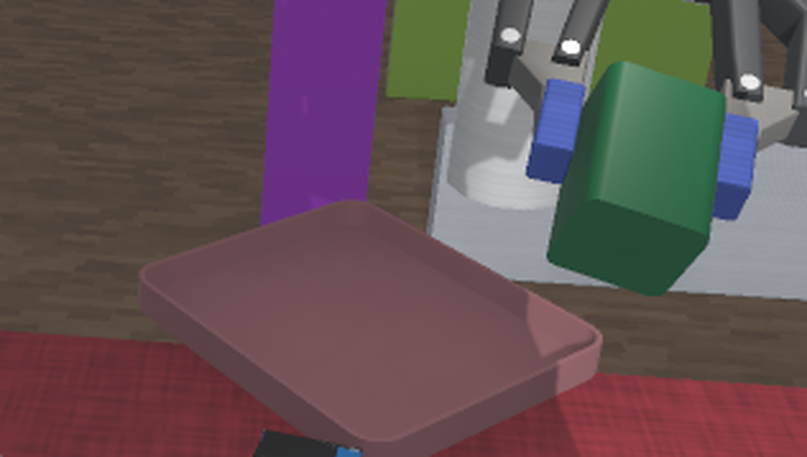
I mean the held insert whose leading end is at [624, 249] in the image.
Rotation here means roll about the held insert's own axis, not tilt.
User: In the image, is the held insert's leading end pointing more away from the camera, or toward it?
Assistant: Toward

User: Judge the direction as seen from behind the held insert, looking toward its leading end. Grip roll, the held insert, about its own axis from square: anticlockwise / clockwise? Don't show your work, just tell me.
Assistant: Anticlockwise
